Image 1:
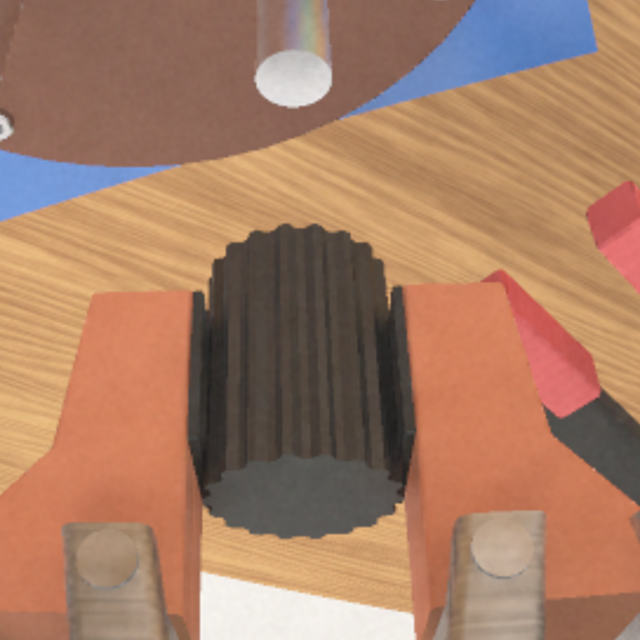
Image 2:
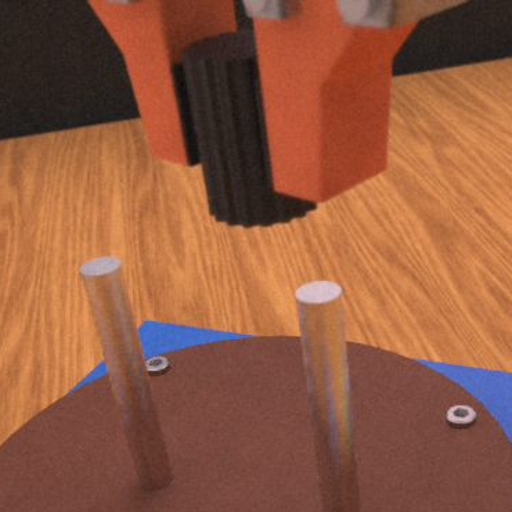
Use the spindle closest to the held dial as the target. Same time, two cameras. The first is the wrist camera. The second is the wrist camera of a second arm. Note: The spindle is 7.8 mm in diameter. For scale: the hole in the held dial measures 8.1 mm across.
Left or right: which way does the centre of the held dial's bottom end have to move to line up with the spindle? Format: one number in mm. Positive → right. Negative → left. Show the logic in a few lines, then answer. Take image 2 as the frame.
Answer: Leading end at (265, 204), spindle at (318, 291)
Gap along the axis ≈ 18.9 mm
Pushed straight on, it lands at (280, 313)
Its miss has a component of 40.0 px left
Scale that way ≈ 6.05 px/mm
Offset = 40.0 / 6.05 = 6.6 mm
Answer: 6.6

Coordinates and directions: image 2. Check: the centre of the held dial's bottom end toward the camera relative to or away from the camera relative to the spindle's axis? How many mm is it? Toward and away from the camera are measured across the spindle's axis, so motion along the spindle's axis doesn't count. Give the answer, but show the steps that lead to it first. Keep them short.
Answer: Image 2: leading end at (265, 204), spindle at (318, 291)
Image 1: leading end at (297, 280), spindle at (293, 79)
Let g be the gap along the axis, d the offset away from image 2's camera, and s the offset to the right in image 2
s ≈ -6.6 mm
In image 2 it looks 13.9 mm out along the axis: 0.88 g + 0.47 d + 0.01 s = 13.9
In image 1 it looks 19.2 mm out along the axis: 0.66 g - 0.51 d - 0.55 s = 19.2
Solving: g = 19.0 mm, d = -5.9 mm
Answer: toward, 5.9 mm

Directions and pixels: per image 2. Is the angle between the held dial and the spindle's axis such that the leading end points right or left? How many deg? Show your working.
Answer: Leading end at (265, 204)
20 mm back along its center line: (247, 66)
If it were straight, that would be at (247, 66)
The difference has a component of 0.0 px left
At about 7.29 px/mm, that's 0.0 / 7.29 = 0.0 mm
Its tail end leans asin(0.0 / 20) = 0° that way
Answer: 0°

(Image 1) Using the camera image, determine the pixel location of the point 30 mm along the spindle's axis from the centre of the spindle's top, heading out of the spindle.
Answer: (300, 322)

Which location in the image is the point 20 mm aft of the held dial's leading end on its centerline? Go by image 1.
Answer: (302, 467)

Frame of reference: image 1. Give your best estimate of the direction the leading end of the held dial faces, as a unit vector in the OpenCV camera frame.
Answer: [-0.03, -0.82, 0.58]

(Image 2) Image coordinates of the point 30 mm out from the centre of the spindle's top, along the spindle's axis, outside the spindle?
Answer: (299, 113)

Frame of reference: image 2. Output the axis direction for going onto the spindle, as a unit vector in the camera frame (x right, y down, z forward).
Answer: [0.10, 0.81, 0.57]

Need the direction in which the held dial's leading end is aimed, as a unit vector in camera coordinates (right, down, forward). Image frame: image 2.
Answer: [0.10, 0.81, 0.57]

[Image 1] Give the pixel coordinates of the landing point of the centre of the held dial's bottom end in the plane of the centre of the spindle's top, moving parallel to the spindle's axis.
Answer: (294, 140)
